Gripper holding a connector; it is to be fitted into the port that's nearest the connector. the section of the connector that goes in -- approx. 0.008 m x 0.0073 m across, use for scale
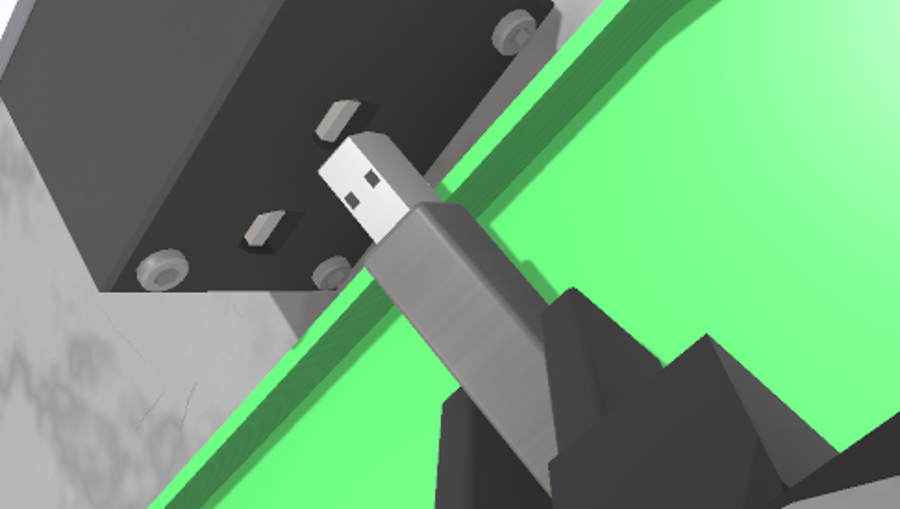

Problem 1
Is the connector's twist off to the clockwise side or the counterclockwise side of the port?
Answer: clockwise

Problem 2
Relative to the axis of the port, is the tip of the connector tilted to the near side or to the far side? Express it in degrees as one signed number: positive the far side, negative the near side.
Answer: -12

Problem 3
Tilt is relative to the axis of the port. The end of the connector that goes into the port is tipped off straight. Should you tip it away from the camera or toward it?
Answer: away

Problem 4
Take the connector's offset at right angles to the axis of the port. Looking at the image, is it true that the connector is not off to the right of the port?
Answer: Yes

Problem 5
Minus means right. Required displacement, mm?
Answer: -1.7 mm

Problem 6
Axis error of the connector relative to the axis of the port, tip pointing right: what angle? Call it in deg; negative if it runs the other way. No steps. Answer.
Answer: -3

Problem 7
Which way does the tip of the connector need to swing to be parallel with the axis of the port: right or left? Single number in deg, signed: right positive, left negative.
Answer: +3

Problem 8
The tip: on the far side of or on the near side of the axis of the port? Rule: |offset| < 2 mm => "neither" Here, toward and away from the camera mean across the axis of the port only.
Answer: near side

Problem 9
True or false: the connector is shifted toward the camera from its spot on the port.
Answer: True
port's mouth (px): [344, 125]
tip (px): [348, 155]
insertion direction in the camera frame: [-0.55, -0.72, 0.42]
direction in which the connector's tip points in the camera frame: [-0.63, -0.75, 0.22]

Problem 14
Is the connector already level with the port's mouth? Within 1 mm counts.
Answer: no
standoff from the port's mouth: 6.6 mm
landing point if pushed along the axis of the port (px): [321, 118]
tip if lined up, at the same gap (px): [371, 160]
